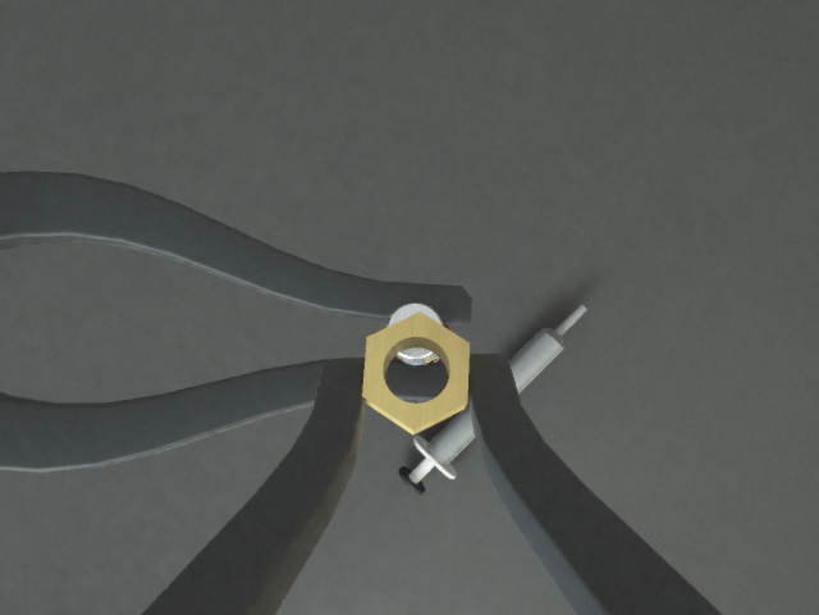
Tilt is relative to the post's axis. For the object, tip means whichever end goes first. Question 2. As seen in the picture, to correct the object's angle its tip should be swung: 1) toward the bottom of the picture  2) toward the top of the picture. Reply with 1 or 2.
2
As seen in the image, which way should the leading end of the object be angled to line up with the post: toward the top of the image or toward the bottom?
top
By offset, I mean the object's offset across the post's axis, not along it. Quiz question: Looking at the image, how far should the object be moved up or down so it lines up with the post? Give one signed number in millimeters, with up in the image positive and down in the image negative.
+8.1 mm
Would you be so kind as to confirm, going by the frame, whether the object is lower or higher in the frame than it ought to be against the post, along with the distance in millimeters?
Lower, 8.1 mm
